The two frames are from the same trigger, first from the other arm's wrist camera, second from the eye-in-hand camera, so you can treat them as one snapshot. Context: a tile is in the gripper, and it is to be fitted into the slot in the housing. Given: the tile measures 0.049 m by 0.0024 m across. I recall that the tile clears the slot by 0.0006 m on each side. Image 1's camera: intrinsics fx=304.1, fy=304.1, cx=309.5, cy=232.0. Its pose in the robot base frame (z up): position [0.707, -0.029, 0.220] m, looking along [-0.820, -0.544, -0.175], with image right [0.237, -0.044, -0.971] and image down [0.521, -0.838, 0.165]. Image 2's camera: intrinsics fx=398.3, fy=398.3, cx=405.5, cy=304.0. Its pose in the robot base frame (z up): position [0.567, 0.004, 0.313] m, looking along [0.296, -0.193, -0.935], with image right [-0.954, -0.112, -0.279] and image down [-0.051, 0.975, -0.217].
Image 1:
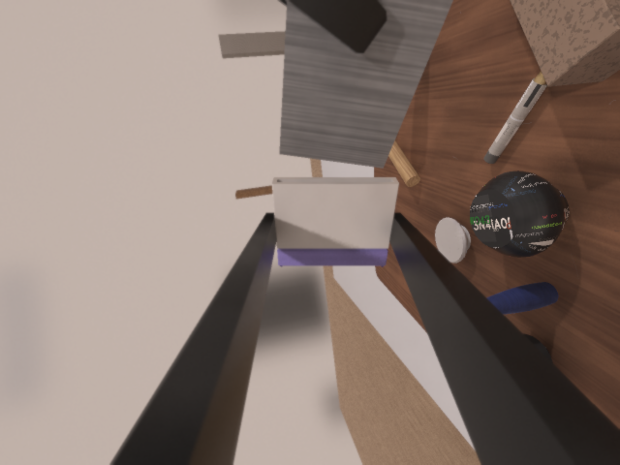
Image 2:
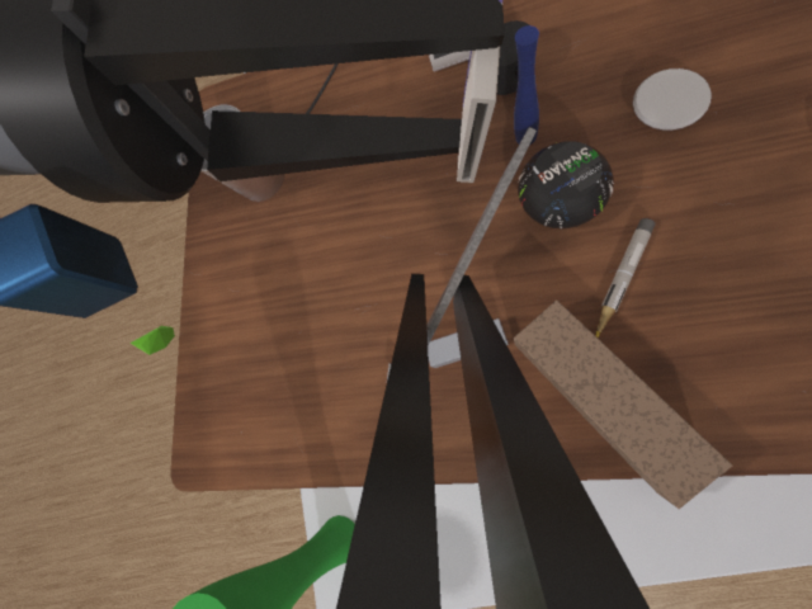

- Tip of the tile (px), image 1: (331, 159)
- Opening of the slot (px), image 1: (335, 180)
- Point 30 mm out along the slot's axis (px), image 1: (338, 106)
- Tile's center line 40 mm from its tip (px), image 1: (351, 74)
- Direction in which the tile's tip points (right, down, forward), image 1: [-0.12, 0.58, 0.80]
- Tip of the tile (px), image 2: (514, 159)
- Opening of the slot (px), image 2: (472, 148)
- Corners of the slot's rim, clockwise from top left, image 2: (477, 102), (488, 103), (469, 180), (461, 179)
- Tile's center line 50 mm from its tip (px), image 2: (452, 283)
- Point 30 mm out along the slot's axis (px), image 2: (466, 226)
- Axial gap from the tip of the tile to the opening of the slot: 3.9 mm
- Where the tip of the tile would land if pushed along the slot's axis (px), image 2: (515, 150)
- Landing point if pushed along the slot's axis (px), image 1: (331, 167)

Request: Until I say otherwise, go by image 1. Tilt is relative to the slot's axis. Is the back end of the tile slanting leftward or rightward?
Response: It slants rightward.

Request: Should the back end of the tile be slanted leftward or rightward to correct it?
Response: It should be slanted leftward.

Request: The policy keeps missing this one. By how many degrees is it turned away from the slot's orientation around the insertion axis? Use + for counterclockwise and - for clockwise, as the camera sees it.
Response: -2°

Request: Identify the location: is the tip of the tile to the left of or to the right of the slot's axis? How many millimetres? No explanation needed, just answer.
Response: Left, 1.8 mm

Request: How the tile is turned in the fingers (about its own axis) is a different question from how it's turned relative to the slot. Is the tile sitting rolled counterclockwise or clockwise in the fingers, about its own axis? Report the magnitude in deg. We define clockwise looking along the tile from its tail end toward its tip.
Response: Counterclockwise, 2°

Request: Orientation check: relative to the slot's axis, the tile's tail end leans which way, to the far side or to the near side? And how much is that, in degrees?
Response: Near side, 21°

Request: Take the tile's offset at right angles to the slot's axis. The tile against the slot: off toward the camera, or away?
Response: away

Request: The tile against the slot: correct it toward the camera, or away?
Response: toward the camera
